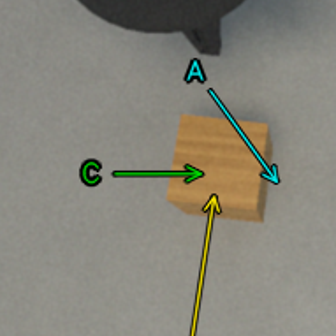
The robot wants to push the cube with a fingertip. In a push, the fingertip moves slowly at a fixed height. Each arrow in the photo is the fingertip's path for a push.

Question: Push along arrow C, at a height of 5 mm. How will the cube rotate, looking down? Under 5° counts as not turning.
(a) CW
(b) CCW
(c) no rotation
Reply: c
